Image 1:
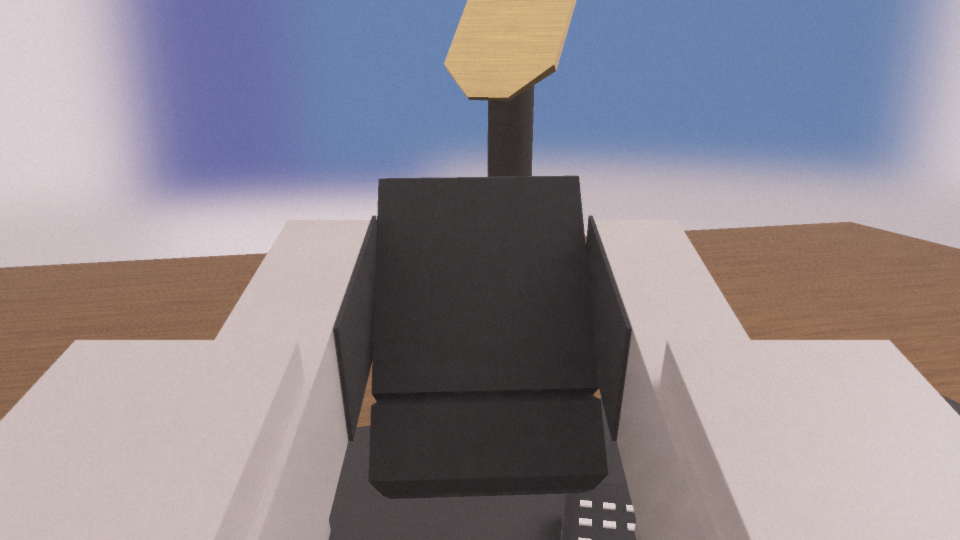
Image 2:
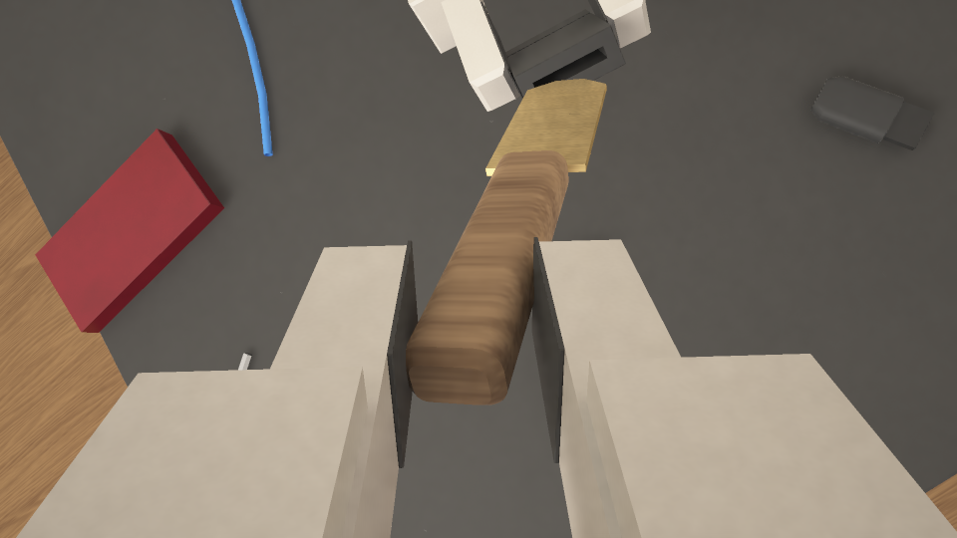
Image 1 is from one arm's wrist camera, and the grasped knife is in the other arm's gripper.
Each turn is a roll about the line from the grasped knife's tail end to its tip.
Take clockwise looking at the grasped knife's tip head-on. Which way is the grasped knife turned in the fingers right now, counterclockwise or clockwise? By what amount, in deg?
Clockwise, 9 degrees

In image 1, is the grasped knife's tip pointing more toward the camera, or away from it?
Toward

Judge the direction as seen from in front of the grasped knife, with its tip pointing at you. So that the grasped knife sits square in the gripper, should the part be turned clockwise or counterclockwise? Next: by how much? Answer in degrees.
Counterclockwise, 9 degrees

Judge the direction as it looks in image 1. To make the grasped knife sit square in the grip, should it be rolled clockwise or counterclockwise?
Counterclockwise
